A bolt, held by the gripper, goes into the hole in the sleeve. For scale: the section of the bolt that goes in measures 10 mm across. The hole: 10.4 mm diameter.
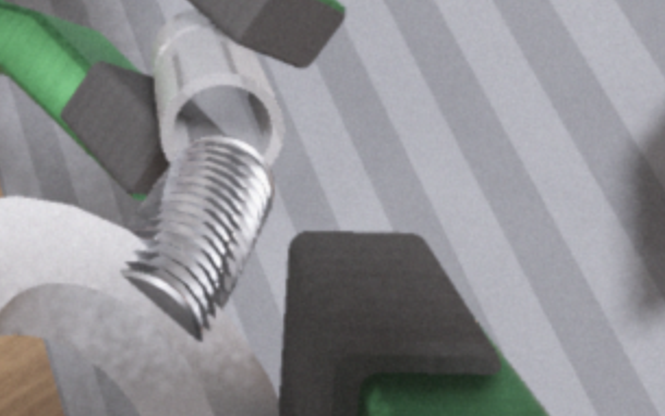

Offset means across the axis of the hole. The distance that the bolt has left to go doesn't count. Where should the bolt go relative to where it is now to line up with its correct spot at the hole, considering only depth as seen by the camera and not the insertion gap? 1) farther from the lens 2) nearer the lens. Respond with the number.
1

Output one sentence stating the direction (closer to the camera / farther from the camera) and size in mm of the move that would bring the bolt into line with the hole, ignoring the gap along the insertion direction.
Move it 1 mm farther from the camera.

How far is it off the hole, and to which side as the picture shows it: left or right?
1 mm to the left

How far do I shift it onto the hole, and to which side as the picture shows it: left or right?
1 mm to the right

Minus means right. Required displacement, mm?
-1 mm

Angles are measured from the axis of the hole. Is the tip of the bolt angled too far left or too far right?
Too far right
